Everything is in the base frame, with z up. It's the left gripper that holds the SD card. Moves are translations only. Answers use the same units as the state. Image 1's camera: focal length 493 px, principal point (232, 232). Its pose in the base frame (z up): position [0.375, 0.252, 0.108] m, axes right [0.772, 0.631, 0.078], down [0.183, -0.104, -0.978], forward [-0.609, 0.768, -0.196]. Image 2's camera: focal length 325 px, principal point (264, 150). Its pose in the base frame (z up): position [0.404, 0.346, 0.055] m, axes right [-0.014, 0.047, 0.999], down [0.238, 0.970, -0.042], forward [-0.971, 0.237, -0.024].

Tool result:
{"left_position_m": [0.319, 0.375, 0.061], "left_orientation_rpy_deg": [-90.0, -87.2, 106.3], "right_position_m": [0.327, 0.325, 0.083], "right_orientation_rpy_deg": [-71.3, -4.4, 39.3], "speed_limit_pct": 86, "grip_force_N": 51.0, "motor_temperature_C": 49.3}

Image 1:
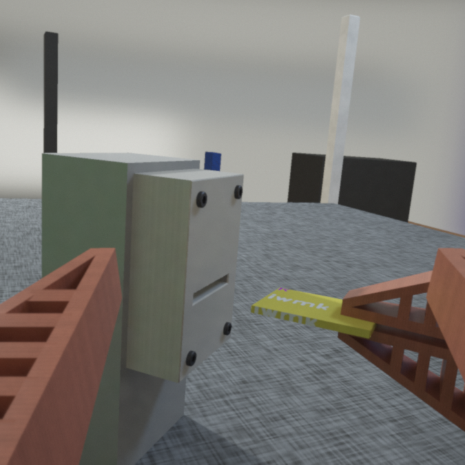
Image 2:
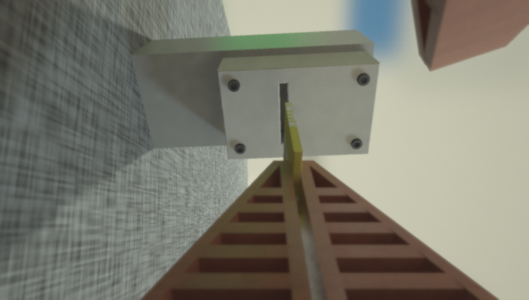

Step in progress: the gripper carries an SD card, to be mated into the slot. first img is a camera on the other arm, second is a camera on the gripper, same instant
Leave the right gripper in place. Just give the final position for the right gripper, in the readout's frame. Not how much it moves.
[0.327, 0.325, 0.083]

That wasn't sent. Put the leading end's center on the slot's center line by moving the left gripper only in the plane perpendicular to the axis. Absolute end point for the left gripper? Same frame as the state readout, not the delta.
[0.319, 0.375, 0.061]
